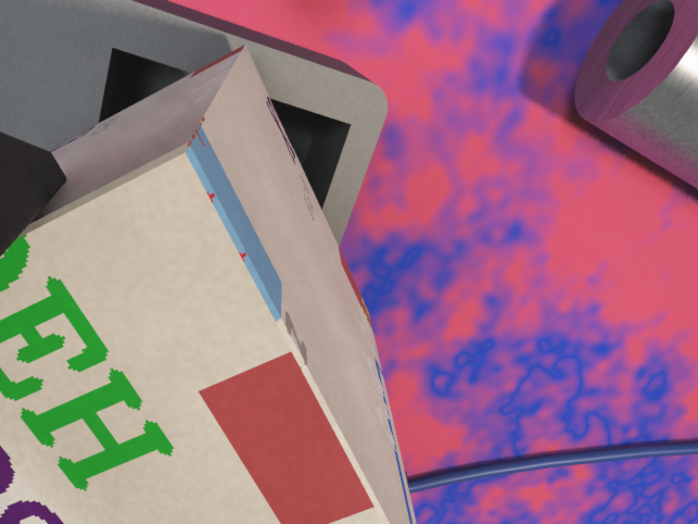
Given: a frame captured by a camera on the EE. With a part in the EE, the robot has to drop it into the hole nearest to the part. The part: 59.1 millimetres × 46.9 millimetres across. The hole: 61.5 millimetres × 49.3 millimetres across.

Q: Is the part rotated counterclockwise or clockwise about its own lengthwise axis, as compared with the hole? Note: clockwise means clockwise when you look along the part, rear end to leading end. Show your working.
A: Across its leading end, its midline runs from (117, 282) to (310, 190)
Matched to the hole, that would run from (102, 204) to (314, 269)
So it's rolled about 43° counterclockwise
=> counterclockwise

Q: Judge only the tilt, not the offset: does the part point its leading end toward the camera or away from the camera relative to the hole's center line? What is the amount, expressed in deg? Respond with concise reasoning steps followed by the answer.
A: If it were straight, the part would be seen about 19° from end-on
It's seen about 19° from end-on
Its rear end leans 19 - 19 = 0°
=> 0°

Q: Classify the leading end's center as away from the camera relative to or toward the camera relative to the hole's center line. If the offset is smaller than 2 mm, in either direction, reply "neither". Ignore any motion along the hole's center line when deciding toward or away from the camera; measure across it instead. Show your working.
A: Leading end at (210, 237), hole at (198, 232)
Gap along the axis ≈ 6.9 mm
Pushed straight in, it lands at (209, 227)
Its miss has a component of 4.4 px toward the camera
Scale that way ≈ 4.47 px/mm
Offset = 4.4 / 4.47 = 1.0 mm
=> neither

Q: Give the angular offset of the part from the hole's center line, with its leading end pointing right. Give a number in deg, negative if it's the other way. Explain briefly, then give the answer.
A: Leading end at (210, 237)
50 mm back along its center line: (179, 343)
If it were straight, that would be at (221, 347)
The difference has a component of 41.1 px left
At about 6.64 px/mm, that's 41.1 / 6.64 = 6.2 mm
Its rear end leans asin(6.2 / 50) = 7° that way, so its leading end points right
=> +7
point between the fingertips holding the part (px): (145, 424)
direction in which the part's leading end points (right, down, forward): [0.00, -0.50, 0.86]
